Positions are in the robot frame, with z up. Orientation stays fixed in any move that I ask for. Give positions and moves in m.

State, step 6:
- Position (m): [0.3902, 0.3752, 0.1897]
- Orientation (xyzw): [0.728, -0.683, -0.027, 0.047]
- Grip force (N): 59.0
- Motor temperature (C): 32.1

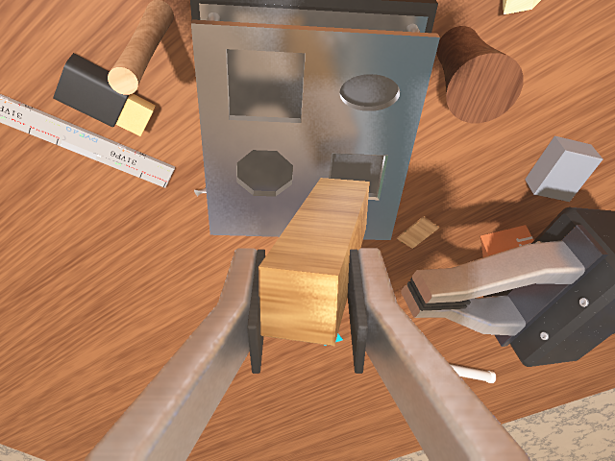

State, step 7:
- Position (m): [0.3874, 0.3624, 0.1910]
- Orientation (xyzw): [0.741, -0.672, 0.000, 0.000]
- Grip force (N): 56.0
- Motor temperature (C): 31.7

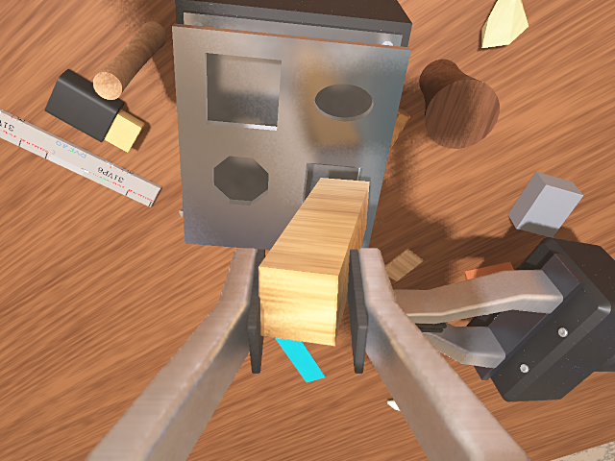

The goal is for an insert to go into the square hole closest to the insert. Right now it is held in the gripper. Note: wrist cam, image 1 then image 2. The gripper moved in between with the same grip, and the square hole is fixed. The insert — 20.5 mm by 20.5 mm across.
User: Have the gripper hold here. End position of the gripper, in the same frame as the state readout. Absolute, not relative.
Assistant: [0.3874, 0.3624, 0.1910]

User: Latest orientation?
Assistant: [0.741, -0.672, 0.000, 0.000]

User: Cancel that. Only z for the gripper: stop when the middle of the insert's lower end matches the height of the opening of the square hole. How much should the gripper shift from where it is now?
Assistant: [0.0000, 0.0000, -0.0183]
